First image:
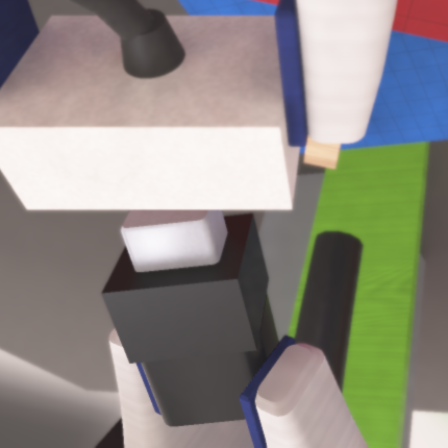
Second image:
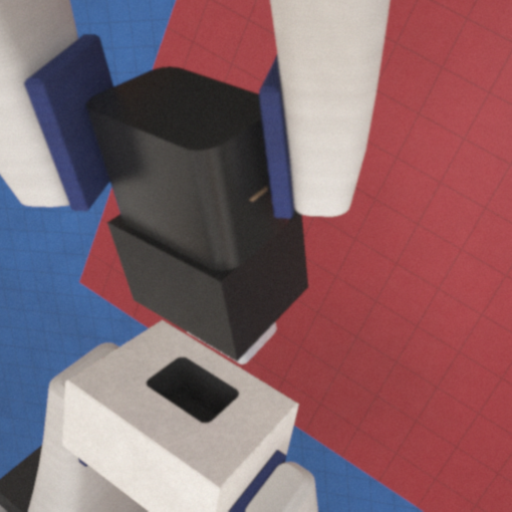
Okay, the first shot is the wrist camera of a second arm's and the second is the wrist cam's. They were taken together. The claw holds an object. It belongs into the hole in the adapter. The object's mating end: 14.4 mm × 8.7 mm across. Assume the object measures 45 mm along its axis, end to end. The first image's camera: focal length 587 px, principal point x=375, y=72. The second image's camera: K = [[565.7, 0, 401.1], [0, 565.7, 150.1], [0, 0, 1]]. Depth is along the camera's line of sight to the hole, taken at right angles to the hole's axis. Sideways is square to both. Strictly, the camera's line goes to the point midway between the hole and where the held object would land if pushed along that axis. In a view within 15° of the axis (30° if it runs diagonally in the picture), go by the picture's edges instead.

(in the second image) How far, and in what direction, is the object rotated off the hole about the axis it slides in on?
3 degrees clockwise

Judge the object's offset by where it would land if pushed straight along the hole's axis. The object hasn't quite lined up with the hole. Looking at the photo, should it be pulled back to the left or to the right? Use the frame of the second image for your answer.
It should be pulled back to the left.

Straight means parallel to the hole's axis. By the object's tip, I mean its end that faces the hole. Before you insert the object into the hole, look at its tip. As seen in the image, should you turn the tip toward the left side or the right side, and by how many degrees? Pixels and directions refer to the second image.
The left side, 14 degrees

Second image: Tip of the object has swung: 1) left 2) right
2

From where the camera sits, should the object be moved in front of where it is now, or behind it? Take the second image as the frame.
behind

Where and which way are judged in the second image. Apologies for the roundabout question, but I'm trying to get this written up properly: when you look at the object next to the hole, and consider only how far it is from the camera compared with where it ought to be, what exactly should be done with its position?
Move it farther from the camera

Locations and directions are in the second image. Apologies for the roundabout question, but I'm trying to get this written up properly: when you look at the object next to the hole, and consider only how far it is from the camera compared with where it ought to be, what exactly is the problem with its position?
It's too close to the camera

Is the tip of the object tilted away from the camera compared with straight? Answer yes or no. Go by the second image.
yes

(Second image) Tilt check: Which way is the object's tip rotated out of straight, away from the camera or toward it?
The tip is rotated 10° away from the camera.

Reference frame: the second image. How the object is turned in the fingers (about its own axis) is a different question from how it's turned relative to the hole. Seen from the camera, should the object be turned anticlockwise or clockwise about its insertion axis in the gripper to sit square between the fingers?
Anticlockwise
